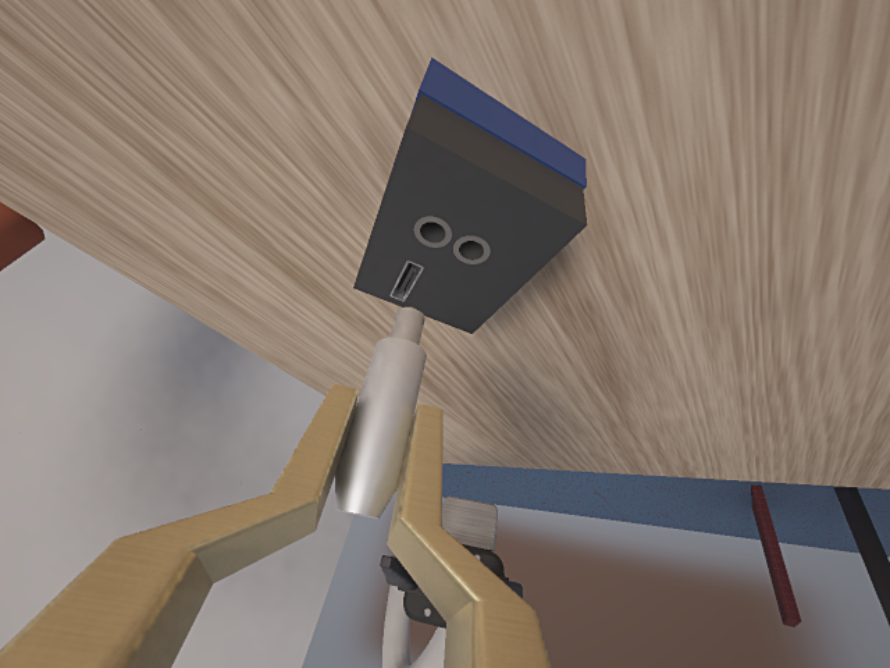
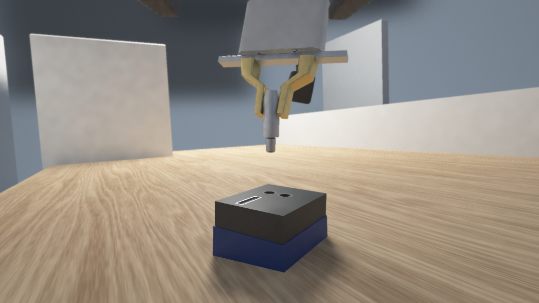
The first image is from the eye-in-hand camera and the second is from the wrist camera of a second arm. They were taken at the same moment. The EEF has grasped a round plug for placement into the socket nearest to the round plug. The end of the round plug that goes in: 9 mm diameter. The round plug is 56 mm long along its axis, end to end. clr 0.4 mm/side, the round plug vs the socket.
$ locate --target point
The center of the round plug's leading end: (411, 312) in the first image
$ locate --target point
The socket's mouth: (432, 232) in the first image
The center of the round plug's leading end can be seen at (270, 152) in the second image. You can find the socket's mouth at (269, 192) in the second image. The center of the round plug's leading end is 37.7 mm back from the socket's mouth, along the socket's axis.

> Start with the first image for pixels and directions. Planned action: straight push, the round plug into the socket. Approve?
Yes. It's lined up and straight, so slide it straight in.
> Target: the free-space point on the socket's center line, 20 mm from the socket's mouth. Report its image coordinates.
(422, 271)
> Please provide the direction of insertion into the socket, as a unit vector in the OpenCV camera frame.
[0.16, -0.83, 0.54]
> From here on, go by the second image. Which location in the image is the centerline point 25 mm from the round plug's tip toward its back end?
(271, 124)
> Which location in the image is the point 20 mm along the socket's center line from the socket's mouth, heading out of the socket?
(270, 171)
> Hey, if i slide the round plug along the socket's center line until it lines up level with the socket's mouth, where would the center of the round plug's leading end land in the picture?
(269, 192)
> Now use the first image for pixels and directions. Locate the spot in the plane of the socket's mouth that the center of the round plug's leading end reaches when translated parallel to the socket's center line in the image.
(432, 232)
